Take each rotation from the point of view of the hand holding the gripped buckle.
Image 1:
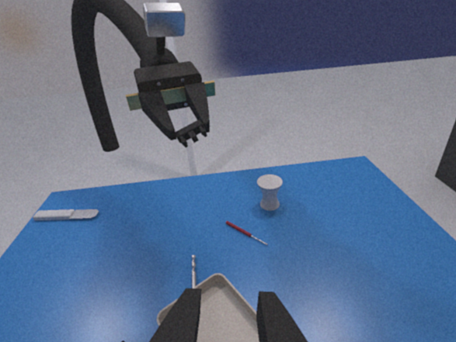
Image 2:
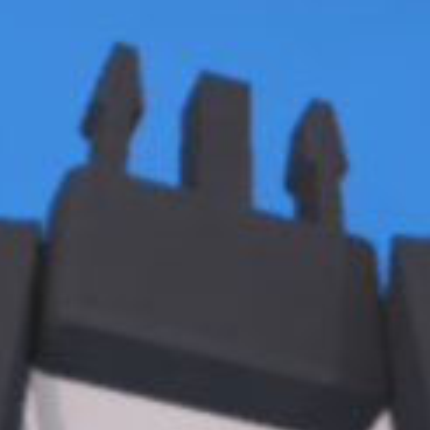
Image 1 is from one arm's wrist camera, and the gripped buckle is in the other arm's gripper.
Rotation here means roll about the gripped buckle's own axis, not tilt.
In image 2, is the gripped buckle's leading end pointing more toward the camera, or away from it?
away
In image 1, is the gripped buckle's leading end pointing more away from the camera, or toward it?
toward
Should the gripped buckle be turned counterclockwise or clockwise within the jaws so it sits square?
counterclockwise
